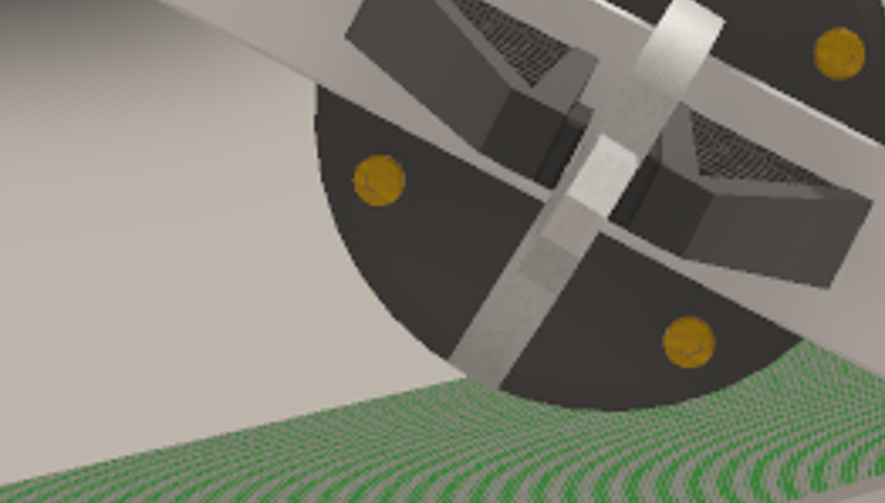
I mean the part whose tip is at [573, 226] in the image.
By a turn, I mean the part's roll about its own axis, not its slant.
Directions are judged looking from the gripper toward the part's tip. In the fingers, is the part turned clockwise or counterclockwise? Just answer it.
Counterclockwise
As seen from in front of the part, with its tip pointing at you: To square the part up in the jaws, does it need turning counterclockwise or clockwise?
Counterclockwise
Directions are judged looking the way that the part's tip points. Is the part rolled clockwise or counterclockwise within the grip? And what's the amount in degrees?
Counterclockwise, 4°
